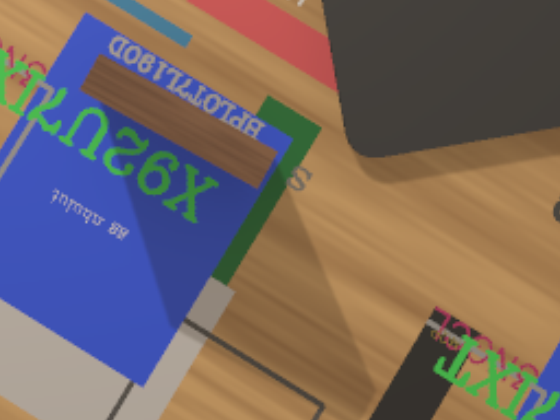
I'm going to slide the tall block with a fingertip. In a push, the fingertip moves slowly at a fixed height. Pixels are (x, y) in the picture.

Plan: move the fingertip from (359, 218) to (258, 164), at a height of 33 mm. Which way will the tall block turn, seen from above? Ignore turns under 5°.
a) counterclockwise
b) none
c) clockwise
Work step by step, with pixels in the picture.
In the picture, it goes mostly left.
The center of mass is at (182, 124).
The push's line passes through the center of mass.
Pushing left, through the center of mass, slides it with almost no turn.
Answer: b
